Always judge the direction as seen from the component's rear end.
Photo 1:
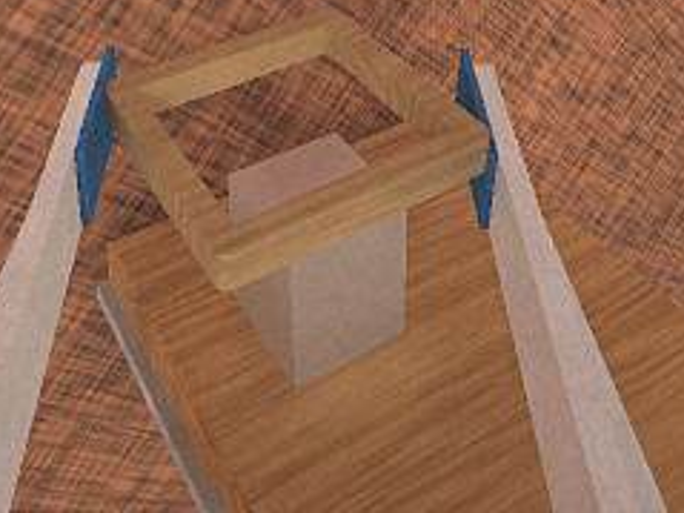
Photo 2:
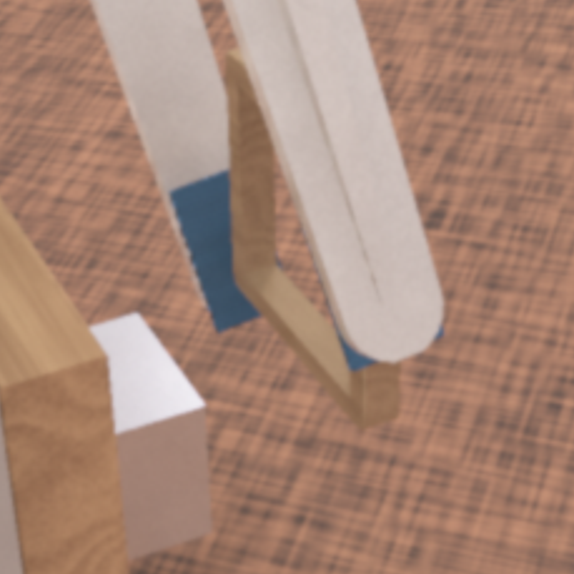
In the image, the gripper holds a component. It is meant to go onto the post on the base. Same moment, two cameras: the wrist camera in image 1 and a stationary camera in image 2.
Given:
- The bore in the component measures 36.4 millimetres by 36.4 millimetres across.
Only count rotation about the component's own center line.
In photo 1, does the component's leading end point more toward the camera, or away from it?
Away
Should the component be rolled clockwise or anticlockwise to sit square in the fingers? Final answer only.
Clockwise
